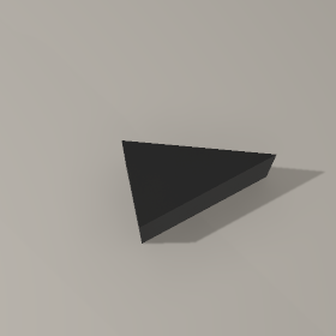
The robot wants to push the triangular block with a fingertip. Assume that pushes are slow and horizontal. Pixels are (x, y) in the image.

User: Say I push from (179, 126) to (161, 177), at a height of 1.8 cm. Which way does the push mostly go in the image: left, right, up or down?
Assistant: down

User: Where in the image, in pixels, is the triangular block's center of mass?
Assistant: (178, 184)

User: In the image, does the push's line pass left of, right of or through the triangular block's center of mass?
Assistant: Left of it

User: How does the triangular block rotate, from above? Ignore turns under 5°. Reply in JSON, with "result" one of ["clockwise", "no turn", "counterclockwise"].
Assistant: {"result": "counterclockwise"}
